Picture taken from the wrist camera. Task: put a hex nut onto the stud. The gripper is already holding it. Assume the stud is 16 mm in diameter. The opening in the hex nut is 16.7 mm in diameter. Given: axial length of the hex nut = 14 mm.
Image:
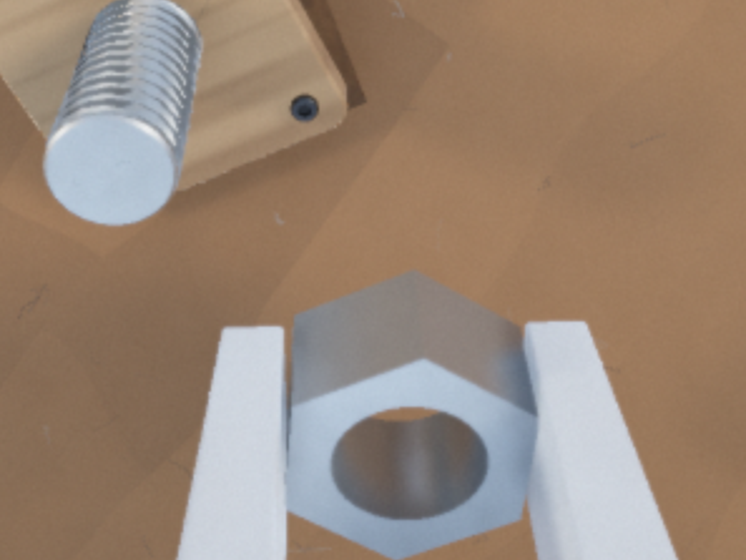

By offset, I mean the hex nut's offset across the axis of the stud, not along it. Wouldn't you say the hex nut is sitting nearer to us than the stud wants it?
No
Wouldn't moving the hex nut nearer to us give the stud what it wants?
Yes
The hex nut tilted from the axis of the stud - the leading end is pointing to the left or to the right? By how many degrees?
0 degrees
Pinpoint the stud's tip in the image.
(109, 173)
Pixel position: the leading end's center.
(401, 368)
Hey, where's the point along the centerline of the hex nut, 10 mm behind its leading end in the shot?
(407, 437)
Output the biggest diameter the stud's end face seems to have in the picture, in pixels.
128 px
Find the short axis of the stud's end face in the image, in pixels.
103 px
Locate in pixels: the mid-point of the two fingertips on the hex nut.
(403, 389)
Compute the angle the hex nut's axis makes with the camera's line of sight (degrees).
45 degrees
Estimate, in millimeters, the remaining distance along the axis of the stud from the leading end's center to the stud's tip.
8 mm
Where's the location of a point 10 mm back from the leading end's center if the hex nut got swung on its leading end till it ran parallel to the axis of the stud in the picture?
(407, 437)
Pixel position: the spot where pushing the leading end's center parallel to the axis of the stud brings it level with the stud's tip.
(396, 319)
